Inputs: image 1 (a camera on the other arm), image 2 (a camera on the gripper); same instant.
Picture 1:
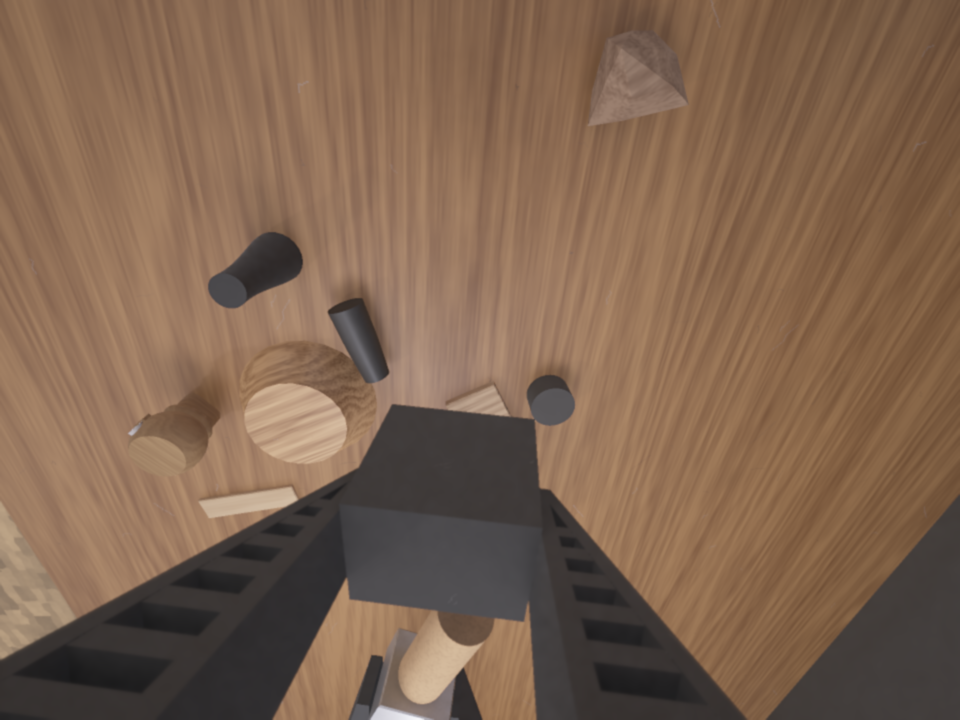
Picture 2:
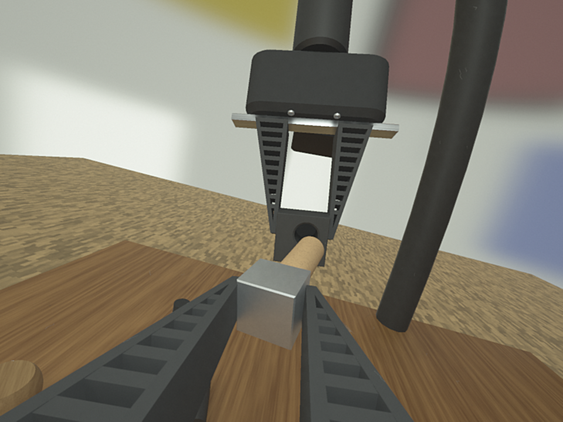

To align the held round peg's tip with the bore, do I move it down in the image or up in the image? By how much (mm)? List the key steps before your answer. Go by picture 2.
Leading end at [310, 249], bore at [306, 235]
Gap along the axis ≈ 24.0 mm
Pushed straight in, it lands at [309, 239]
Its miss has a component of 3.4 px down in the image
Scale that way ≈ 1.37 px/mm
Offset = 3.4 / 1.37 = 2.5 mm
So: 2.5 mm up

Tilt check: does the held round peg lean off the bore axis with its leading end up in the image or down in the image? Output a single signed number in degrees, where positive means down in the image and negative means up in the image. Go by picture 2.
-6
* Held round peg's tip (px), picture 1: [466, 612]
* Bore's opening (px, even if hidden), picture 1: [459, 557]
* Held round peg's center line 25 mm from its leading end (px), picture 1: [440, 648]
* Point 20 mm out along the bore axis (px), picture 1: [455, 609]
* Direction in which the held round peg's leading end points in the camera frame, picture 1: [0.33, -0.77, -0.55]
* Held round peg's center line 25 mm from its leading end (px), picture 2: [297, 267]
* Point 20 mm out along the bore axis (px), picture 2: [306, 243]
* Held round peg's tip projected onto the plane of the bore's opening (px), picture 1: [471, 551]
